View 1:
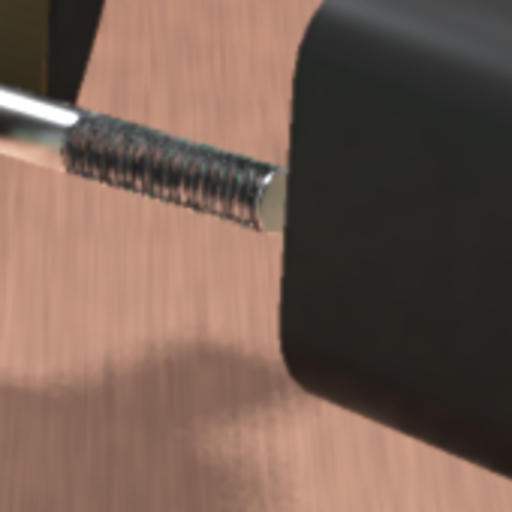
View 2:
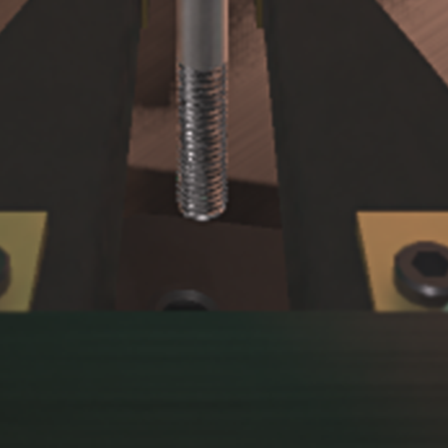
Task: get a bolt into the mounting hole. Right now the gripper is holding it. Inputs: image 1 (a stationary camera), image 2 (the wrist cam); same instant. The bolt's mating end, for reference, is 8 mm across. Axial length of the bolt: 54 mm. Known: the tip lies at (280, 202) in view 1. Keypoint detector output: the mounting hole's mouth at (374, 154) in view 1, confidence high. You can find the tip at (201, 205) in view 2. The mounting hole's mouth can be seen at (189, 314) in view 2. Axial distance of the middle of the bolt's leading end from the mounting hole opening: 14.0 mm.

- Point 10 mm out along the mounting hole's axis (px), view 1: (311, 130)
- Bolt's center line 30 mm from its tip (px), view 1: (71, 139)
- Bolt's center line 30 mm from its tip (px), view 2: (201, 46)
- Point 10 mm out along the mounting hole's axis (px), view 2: (199, 265)
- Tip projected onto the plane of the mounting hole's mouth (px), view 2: (187, 271)
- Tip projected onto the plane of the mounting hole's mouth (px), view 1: (367, 236)

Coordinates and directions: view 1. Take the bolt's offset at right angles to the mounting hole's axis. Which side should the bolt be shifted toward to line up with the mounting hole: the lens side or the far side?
the lens side

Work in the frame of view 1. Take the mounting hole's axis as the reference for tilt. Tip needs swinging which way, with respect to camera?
Toward the camera.

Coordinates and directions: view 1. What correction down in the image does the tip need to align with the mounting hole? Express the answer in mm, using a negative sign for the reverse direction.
-9

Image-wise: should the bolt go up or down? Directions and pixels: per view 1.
Up

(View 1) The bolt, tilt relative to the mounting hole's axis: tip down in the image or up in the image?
Up

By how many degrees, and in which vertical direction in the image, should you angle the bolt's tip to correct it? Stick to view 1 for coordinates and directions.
4° down

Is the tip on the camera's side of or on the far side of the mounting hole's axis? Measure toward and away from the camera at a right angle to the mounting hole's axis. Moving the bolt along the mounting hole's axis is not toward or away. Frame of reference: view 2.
Far side

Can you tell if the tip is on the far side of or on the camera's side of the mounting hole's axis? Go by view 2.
Far side
